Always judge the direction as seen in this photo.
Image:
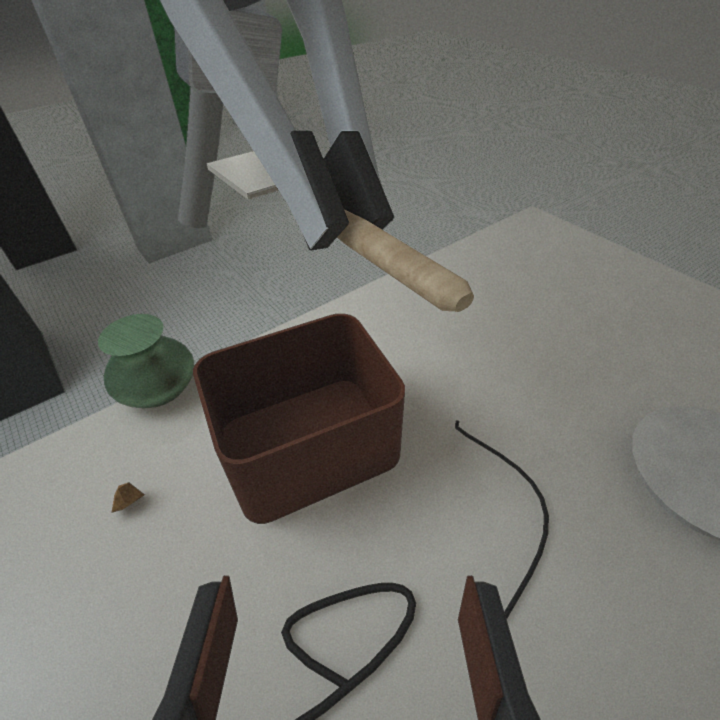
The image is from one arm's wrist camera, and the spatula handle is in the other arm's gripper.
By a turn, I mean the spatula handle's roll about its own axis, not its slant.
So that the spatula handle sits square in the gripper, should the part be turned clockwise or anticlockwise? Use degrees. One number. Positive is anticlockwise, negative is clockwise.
-11.9

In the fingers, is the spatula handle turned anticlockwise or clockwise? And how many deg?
11.9° anticlockwise
